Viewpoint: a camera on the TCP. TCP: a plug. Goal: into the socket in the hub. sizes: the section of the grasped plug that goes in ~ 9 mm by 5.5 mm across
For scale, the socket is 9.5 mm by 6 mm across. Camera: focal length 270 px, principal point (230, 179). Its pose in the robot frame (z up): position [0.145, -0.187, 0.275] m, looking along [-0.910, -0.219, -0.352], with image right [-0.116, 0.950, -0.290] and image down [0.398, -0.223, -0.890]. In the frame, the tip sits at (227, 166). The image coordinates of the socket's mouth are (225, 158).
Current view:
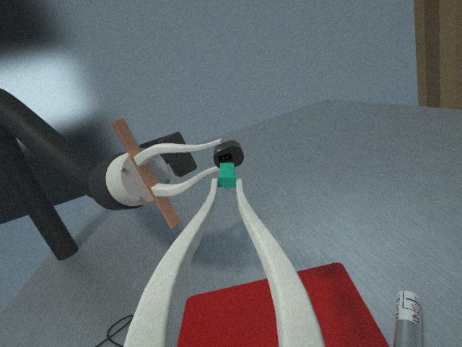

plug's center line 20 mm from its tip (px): (227, 179)
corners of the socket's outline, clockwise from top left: (217, 156), (230, 152), (233, 160), (220, 164)
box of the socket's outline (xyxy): [217, 152, 233, 164]
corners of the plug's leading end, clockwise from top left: (220, 162), (234, 163), (234, 170), (220, 170)
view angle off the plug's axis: 21 deg
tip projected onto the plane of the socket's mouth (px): (226, 160)
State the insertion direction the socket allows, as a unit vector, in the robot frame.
[-0.99, -0.16, 0.03]
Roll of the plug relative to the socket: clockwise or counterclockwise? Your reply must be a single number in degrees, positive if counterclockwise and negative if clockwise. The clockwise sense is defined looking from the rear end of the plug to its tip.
-17
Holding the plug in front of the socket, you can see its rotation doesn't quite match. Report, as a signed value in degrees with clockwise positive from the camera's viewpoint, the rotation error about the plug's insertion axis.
+17 degrees
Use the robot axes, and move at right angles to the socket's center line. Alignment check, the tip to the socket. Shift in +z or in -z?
+z
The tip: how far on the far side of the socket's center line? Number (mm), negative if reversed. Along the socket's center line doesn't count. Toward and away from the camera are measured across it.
2
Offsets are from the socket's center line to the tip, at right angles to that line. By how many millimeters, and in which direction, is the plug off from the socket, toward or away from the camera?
2 mm away from the camera
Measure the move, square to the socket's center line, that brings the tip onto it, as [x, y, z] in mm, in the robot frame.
[0.1, -0.3, 1.7]
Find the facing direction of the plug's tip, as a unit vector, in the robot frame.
[-0.99, -0.12, 0.03]
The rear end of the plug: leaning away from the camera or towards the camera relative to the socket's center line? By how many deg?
away, 1 deg
